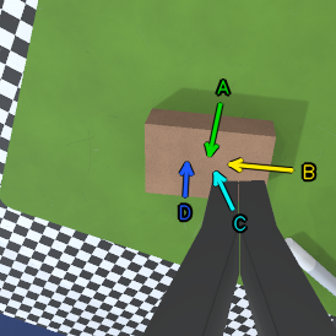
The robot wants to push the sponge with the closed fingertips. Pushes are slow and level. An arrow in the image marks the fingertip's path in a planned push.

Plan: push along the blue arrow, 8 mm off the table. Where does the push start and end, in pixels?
From (185, 195) to (187, 164)

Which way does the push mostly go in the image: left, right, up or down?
up

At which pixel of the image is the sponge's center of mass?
(208, 156)

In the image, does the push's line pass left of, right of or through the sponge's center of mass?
Left of it

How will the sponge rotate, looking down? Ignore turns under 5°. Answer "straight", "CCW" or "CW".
CW
